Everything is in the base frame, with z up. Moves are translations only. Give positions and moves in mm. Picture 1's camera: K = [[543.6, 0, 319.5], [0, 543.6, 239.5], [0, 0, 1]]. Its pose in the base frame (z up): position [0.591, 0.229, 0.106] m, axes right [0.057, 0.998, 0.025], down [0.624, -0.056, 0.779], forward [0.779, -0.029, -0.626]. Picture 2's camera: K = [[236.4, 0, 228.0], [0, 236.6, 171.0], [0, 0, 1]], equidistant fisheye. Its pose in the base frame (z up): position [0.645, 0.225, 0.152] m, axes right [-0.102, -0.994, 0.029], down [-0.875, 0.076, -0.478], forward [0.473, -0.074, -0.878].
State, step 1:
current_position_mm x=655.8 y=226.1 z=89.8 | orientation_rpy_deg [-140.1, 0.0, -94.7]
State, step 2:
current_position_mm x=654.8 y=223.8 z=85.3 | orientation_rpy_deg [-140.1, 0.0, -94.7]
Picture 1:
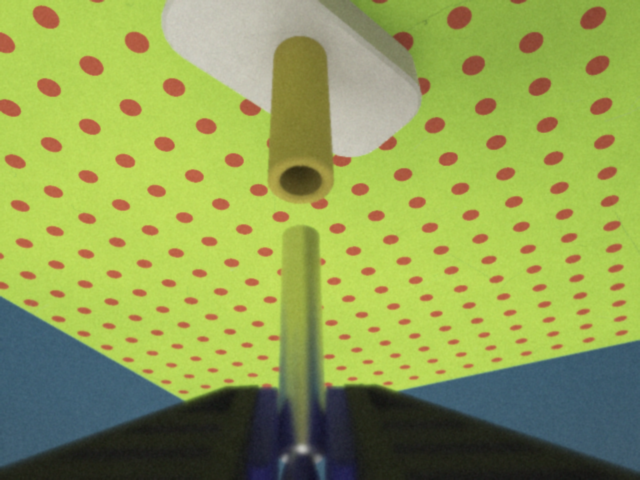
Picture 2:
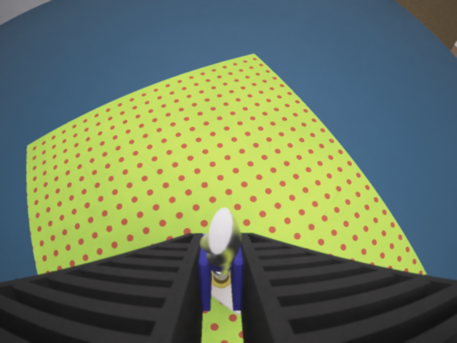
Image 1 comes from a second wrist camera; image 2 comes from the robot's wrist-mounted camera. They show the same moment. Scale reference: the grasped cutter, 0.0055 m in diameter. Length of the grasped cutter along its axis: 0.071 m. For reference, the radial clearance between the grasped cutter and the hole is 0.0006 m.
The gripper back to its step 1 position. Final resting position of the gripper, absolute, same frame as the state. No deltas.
x=655.8 y=226.1 z=89.8

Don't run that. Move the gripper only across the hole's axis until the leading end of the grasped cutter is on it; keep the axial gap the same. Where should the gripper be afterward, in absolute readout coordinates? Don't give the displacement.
x=654.1 y=223.9 z=85.3
